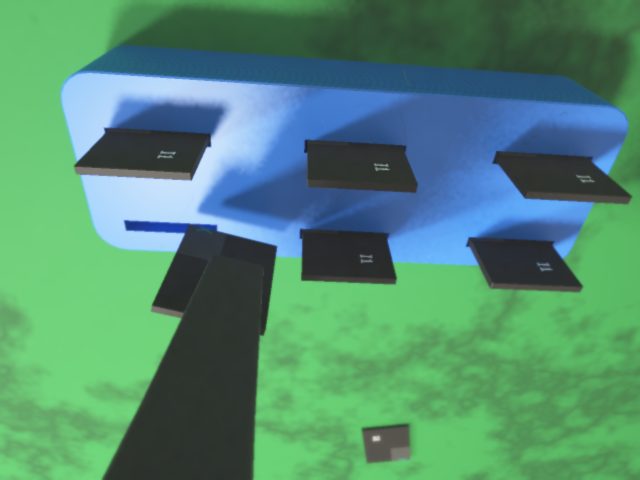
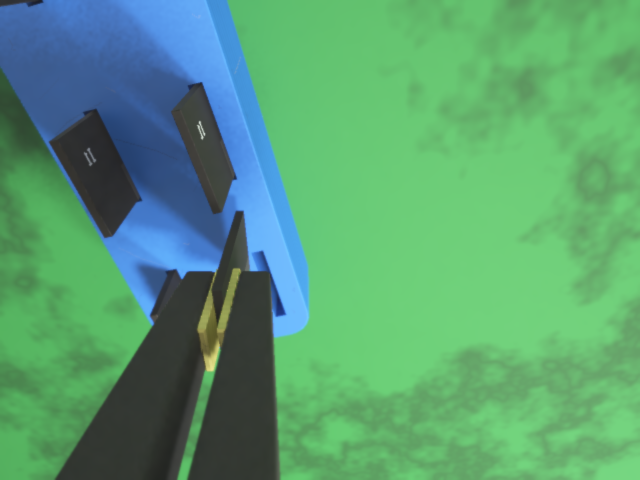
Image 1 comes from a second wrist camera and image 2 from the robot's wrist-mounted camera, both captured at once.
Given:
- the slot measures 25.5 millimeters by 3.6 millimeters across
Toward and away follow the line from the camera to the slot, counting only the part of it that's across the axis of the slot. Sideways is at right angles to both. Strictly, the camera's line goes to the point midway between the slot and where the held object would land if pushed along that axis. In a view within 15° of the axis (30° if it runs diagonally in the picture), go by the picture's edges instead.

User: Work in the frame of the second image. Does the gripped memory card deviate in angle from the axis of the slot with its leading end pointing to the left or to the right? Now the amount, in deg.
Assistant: right, 1°
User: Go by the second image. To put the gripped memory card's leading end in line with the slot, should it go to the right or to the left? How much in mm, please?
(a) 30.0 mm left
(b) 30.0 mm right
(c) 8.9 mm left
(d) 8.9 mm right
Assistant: d
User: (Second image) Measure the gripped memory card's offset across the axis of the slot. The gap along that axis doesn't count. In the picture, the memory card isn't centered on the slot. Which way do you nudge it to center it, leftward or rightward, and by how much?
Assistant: Rightward, 8.9 mm
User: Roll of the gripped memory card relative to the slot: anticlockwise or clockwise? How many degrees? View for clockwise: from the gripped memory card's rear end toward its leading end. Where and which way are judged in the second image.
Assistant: clockwise, 13°
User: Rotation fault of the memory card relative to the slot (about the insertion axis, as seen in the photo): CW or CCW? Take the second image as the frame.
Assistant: CW
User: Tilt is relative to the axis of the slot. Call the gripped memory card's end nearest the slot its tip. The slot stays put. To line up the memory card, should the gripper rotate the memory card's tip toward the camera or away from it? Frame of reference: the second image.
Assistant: Rotate the tip 2° away from the camera.
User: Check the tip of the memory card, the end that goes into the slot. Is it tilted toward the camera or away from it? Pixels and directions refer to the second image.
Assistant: Toward the camera
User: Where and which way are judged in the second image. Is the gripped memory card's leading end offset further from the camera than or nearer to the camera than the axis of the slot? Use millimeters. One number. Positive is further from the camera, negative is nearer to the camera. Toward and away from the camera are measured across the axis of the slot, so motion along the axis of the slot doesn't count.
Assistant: -15.7
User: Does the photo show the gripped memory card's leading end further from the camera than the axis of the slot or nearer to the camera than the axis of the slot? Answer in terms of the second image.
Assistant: nearer
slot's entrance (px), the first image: (171, 227)
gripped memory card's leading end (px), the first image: (233, 237)
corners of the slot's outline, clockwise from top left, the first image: (123, 219), (217, 224), (218, 235), (125, 230)
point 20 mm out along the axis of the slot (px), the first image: (150, 273)
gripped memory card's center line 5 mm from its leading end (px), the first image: (230, 248)
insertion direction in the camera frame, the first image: [-0.02, -0.58, 0.81]
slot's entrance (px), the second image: (269, 285)
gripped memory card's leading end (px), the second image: (244, 248)
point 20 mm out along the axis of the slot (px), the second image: (264, 331)
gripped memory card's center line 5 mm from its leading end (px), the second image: (241, 259)
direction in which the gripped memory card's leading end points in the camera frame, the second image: [0.00, -0.56, 0.83]
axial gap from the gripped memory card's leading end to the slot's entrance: 5.4 mm
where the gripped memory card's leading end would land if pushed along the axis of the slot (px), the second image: (246, 237)
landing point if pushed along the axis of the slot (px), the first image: (236, 226)
